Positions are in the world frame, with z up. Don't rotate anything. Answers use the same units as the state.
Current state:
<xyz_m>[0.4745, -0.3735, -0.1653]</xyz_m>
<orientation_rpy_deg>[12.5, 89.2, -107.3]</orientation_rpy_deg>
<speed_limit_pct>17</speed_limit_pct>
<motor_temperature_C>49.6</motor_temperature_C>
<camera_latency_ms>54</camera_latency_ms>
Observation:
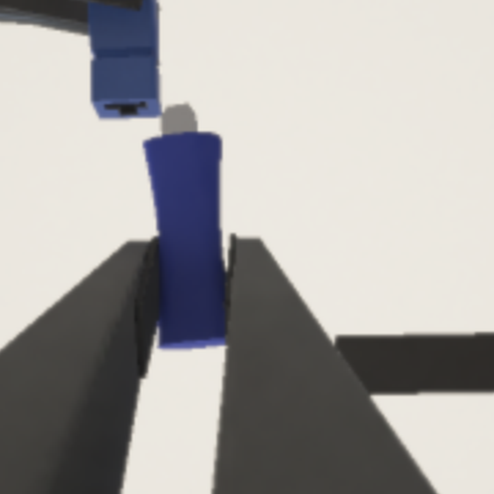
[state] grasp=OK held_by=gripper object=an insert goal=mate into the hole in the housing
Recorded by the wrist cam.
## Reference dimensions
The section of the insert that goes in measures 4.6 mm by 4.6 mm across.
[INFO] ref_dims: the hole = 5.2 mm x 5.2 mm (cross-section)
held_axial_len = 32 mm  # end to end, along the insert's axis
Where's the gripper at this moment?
[0.4745, -0.3735, -0.1653]
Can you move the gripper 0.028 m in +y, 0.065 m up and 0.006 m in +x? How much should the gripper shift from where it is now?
[0.0060, 0.0280, 0.0650]
